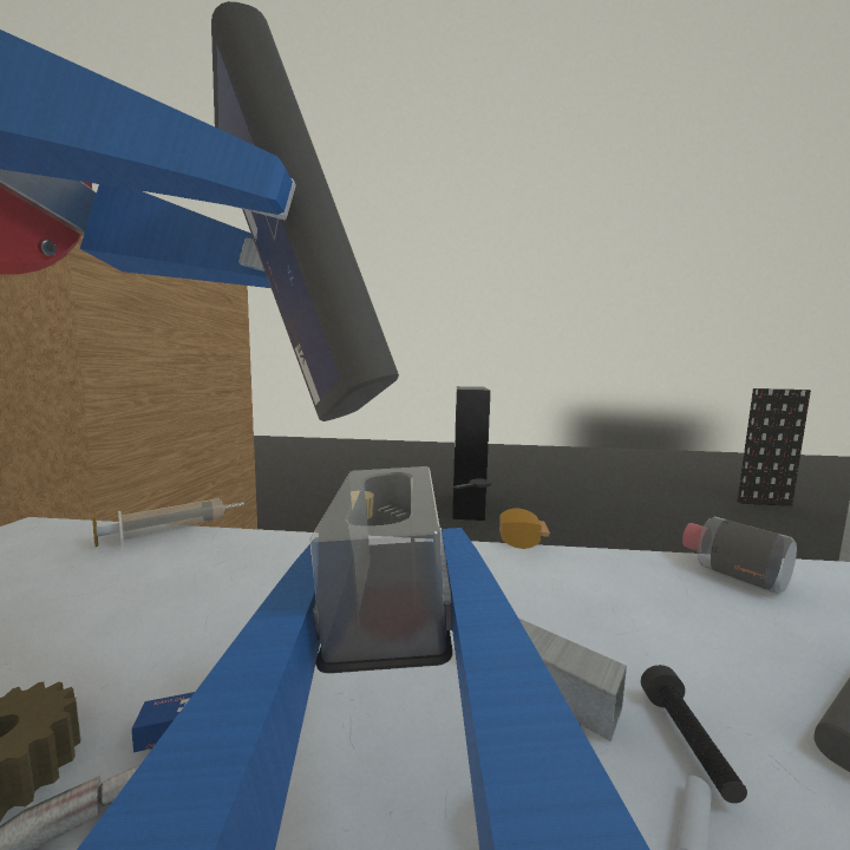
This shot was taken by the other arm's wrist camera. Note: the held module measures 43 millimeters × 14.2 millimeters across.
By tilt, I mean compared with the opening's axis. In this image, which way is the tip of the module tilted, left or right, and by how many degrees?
Right, 16 degrees

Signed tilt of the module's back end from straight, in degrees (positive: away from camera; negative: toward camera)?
+13°

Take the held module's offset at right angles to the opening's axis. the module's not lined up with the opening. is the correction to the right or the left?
to the right

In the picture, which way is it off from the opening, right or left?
left
